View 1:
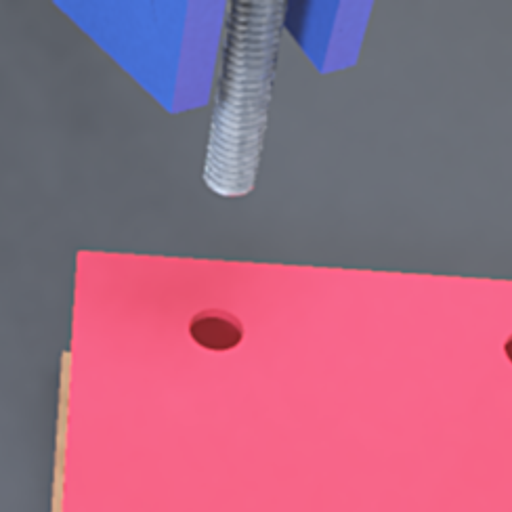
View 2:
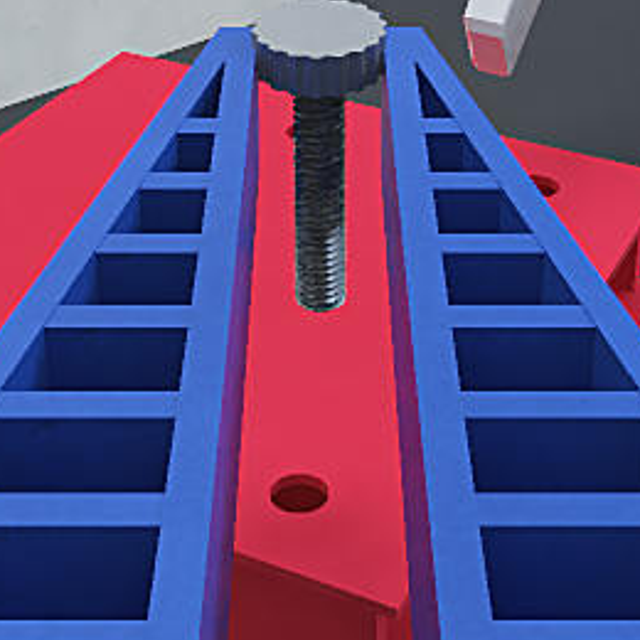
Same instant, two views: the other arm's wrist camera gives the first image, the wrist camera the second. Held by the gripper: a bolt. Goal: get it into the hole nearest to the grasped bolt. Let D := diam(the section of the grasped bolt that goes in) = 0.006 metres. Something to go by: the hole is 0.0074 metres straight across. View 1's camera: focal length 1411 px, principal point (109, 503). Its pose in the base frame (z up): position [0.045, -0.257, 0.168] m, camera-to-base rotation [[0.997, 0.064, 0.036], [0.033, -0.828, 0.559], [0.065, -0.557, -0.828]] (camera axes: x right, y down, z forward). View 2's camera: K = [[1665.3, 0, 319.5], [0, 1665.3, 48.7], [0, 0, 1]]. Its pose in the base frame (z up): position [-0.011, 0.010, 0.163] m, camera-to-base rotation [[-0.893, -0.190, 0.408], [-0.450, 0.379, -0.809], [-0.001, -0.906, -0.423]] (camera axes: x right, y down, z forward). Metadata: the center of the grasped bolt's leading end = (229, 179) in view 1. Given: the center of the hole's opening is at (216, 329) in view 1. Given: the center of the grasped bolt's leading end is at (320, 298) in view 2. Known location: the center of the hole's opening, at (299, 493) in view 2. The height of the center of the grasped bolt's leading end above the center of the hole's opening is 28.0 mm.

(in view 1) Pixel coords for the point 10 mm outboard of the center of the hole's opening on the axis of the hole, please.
(226, 277)

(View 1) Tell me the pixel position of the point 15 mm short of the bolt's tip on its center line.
(246, 71)

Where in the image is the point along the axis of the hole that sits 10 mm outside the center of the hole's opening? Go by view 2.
(298, 427)

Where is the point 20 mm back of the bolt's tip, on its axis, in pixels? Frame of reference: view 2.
(319, 149)

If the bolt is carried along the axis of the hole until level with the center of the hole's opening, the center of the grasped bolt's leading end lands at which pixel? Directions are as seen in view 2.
(320, 490)

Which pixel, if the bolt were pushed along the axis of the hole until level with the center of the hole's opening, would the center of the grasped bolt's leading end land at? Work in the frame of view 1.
(200, 338)

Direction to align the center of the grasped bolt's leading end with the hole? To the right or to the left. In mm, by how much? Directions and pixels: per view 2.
2.6 mm left

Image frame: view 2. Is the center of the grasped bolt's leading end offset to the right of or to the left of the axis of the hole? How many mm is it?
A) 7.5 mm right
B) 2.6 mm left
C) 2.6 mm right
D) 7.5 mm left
C

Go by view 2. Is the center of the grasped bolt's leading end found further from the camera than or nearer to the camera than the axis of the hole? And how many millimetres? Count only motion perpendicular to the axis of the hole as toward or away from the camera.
0.5 mm further

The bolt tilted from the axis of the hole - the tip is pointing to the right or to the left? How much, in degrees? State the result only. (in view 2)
0 degrees

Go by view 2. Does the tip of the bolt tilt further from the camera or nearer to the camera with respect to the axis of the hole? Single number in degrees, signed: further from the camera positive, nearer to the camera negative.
+2
